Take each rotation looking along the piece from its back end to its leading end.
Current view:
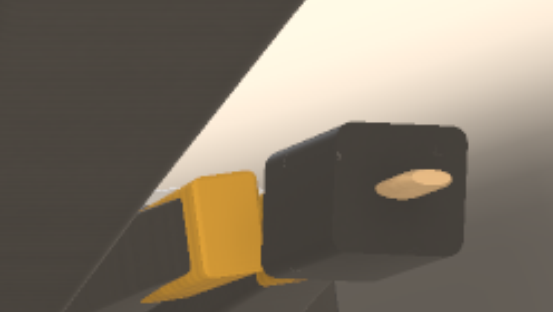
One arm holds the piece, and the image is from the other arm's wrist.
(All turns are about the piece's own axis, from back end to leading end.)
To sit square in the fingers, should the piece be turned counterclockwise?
No
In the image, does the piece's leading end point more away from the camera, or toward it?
Toward
